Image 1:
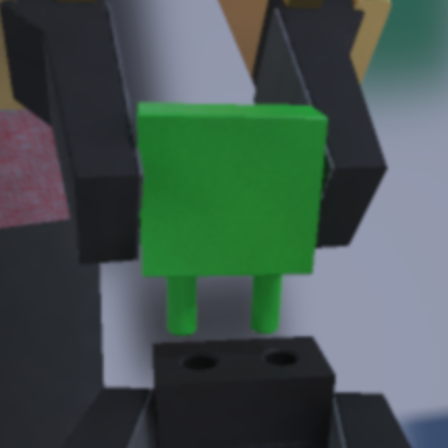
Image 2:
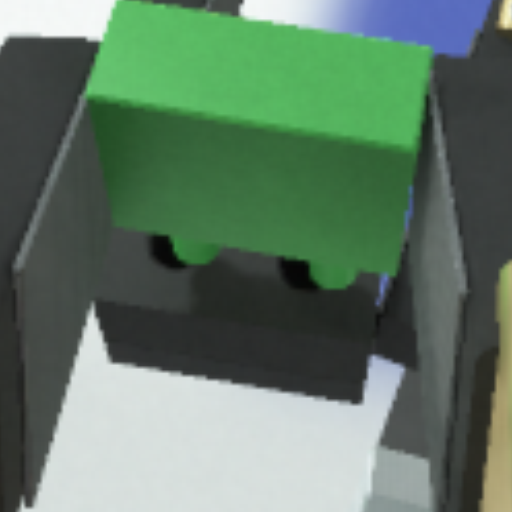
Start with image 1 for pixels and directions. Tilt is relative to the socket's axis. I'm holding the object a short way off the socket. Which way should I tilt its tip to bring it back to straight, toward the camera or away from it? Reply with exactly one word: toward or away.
toward
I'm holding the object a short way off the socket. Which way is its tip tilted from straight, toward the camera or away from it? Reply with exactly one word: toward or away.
away
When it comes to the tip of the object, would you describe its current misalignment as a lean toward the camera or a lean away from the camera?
Away
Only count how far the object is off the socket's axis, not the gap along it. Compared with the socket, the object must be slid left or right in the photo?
Right
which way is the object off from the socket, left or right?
left
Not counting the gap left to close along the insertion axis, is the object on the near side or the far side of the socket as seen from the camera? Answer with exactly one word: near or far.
far
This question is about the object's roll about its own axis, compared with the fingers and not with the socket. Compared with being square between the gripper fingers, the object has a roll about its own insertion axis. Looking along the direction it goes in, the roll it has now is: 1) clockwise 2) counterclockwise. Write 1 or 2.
1
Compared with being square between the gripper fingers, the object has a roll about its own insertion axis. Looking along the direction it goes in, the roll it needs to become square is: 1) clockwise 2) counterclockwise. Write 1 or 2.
2
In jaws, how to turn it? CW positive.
-8°
